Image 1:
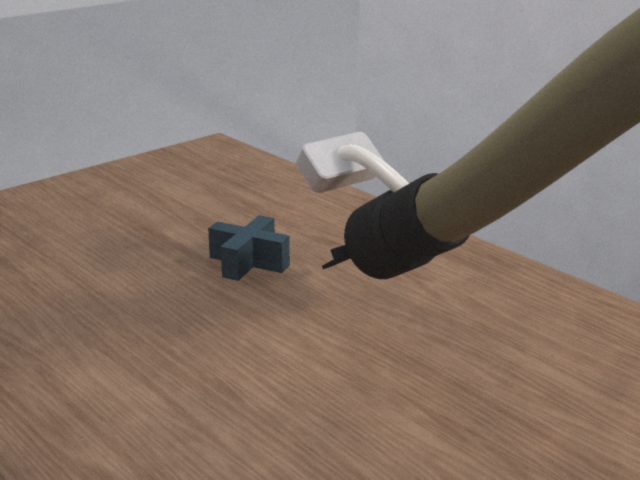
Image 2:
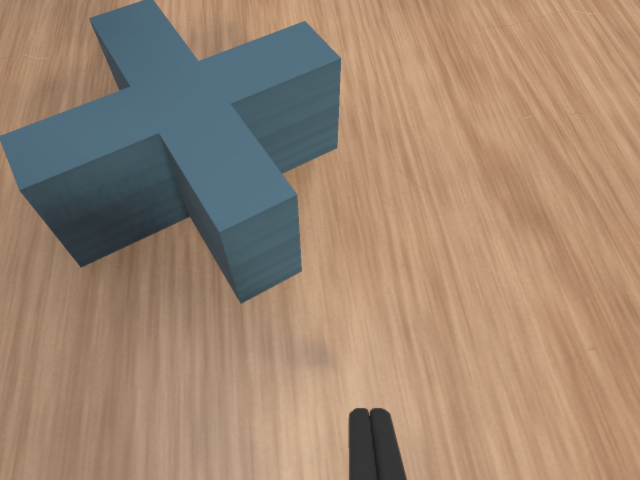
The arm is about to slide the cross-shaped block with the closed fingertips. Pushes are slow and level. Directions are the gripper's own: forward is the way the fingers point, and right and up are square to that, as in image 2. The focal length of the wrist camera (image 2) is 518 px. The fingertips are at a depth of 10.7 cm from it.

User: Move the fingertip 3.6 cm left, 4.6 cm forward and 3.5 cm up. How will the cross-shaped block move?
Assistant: It slides along with almost no turn.
